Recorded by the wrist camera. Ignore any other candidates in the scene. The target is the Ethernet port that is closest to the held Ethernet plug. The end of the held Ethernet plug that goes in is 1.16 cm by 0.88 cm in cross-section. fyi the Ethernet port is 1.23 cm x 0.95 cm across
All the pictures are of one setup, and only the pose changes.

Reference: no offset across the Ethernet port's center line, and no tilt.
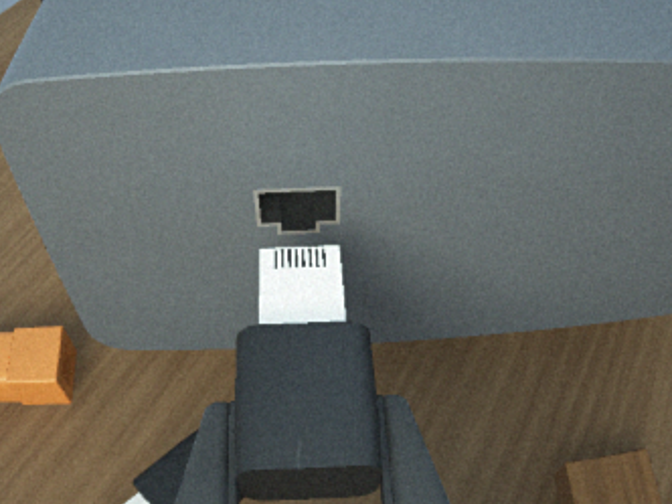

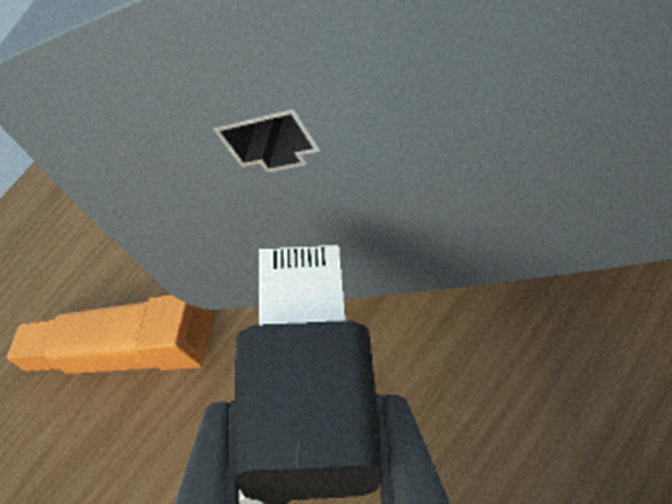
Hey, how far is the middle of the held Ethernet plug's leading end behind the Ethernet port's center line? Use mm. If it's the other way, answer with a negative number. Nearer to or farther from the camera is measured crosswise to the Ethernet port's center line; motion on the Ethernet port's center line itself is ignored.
11.7
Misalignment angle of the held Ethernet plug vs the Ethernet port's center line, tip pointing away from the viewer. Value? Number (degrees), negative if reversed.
7.5
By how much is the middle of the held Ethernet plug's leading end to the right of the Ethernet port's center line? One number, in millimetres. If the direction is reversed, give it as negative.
9.5
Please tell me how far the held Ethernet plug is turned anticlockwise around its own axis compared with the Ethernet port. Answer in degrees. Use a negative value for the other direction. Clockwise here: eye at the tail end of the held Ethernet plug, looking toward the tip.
-24.3
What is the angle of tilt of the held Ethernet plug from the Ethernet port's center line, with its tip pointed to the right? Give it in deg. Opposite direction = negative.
-11.7
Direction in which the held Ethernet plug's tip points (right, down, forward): [-0.04, -0.71, 0.71]

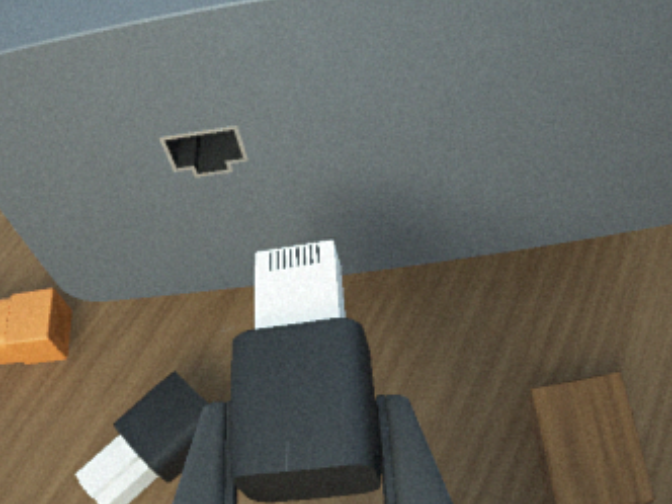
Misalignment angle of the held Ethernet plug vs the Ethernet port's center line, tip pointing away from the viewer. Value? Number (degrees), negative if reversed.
2.0
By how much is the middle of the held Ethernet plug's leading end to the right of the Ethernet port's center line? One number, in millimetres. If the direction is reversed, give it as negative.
15.4
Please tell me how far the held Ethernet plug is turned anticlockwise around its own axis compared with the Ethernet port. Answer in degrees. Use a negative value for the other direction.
3.2
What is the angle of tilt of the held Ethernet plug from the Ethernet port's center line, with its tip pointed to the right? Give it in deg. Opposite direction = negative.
0.6
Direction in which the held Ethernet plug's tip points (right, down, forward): [-0.04, -0.72, 0.69]

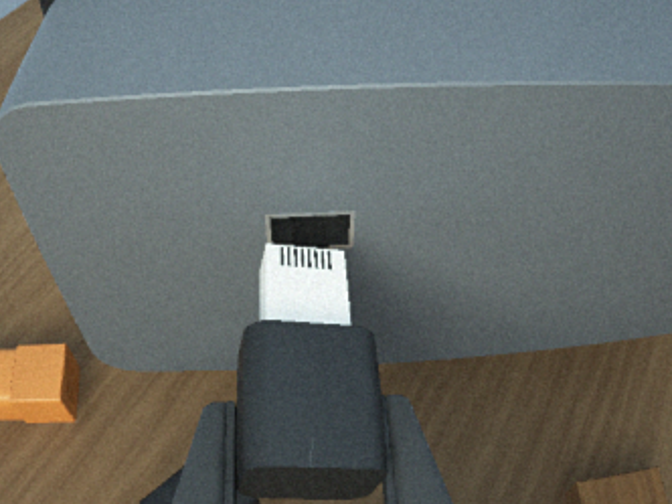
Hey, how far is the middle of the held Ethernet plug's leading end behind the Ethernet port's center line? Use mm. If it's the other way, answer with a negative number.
-0.3
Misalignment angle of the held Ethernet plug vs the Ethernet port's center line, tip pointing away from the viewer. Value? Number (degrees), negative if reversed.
0.0
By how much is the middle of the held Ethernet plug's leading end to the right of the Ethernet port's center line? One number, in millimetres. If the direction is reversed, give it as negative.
-1.6
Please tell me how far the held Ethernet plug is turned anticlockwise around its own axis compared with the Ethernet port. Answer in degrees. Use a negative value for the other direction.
-11.9
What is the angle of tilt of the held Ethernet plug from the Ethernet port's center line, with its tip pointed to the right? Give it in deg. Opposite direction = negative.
0.0
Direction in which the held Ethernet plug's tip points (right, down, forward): [-0.04, -0.71, 0.71]

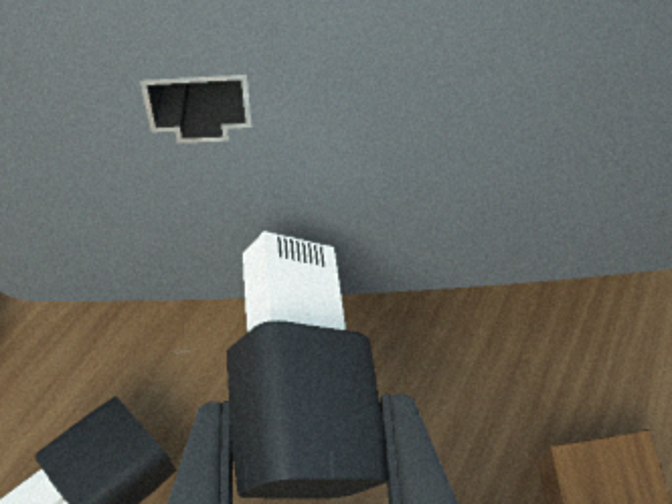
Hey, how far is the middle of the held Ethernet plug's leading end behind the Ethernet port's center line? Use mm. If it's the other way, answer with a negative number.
21.0
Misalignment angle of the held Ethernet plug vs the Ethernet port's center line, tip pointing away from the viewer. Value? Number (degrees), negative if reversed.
-7.8
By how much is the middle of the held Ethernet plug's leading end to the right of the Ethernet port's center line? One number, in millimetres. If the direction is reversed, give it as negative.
13.3
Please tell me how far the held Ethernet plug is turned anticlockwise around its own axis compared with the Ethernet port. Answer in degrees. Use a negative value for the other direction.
-31.6
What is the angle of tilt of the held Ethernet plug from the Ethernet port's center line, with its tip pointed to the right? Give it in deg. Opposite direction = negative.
-4.3
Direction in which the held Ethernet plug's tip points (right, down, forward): [-0.10, -0.80, 0.59]

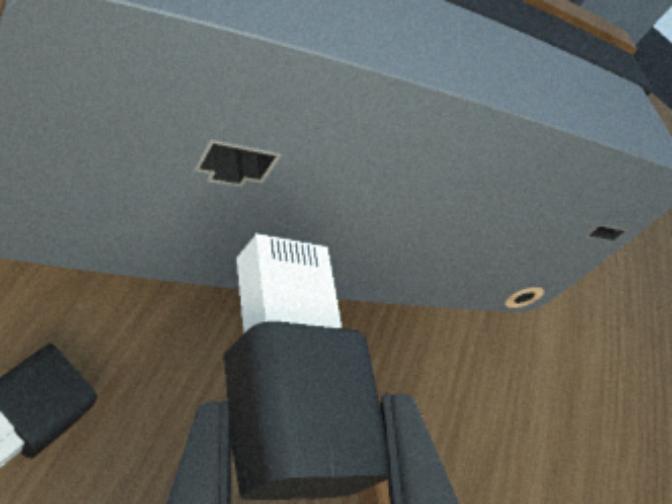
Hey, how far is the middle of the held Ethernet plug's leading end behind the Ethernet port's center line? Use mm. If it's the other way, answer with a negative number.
-9.6
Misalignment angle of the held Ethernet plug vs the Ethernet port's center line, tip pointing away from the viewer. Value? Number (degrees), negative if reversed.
0.5
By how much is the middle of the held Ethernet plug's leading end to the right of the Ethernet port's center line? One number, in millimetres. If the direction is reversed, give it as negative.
5.1
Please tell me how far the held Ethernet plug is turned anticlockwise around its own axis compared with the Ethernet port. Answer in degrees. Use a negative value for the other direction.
-2.3
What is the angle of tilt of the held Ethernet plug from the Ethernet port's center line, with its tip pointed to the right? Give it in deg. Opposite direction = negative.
1.2
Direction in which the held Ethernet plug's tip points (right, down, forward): [-0.13, -0.78, 0.61]
